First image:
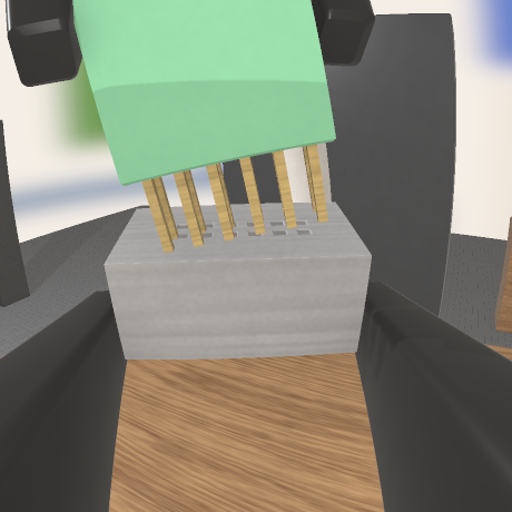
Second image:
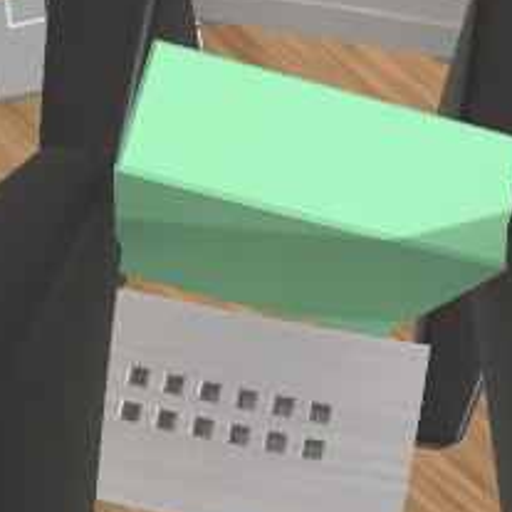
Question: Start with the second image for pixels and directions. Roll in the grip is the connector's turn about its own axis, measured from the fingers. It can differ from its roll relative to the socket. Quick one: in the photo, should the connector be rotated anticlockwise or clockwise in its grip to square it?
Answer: It should be rotated anticlockwise in its grip.
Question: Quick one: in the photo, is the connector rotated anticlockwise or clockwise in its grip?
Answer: It's rotated clockwise in its grip.
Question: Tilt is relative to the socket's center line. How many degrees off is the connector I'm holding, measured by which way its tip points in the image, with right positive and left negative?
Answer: -10°
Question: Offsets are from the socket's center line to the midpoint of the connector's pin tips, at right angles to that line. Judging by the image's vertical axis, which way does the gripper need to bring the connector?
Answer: Down
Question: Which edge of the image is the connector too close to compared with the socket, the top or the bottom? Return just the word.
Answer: top
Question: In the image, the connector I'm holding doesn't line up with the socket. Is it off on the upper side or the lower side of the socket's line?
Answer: upper
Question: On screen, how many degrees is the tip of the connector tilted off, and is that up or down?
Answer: 2°, up
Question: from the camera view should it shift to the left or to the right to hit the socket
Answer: to the left
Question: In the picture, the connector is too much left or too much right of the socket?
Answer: Too much right
